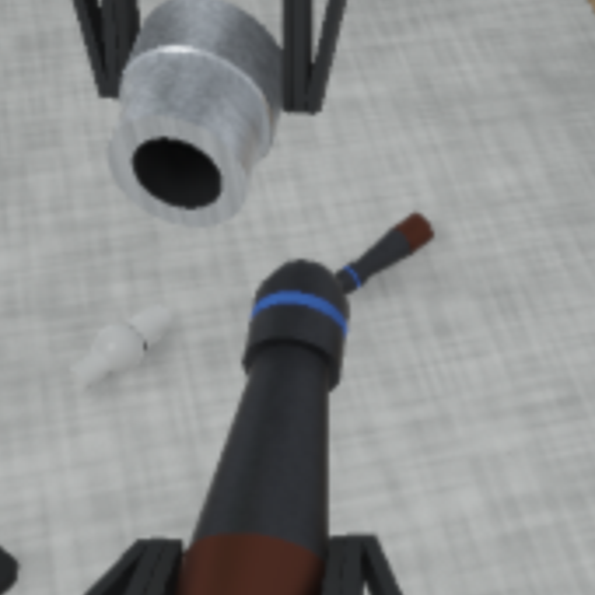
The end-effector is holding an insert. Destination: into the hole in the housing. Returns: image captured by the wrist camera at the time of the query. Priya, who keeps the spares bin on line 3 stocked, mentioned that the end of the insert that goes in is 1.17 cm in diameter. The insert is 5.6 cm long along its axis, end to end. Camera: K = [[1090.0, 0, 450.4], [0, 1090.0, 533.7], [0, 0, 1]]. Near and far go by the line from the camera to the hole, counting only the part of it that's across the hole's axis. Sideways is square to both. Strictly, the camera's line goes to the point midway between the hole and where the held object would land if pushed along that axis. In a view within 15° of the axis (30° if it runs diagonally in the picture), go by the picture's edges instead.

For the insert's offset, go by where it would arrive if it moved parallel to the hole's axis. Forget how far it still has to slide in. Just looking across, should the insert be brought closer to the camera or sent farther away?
farther away
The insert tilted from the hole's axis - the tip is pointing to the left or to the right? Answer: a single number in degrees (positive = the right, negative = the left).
-2
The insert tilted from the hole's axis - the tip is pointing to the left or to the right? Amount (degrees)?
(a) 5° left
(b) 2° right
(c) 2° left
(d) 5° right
c
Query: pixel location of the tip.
[306, 282]
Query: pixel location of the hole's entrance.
[177, 174]
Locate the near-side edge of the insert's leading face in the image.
[314, 261]
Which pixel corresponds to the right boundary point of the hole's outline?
[220, 189]
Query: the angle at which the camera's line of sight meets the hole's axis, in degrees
45
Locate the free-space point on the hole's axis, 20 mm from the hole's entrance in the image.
[141, 281]
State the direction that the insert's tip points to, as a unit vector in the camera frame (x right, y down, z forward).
[0.06, -0.87, 0.50]
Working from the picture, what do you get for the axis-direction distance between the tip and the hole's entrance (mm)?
21
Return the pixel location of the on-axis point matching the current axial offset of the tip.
[140, 286]
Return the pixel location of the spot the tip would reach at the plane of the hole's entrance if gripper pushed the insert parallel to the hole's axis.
[333, 167]
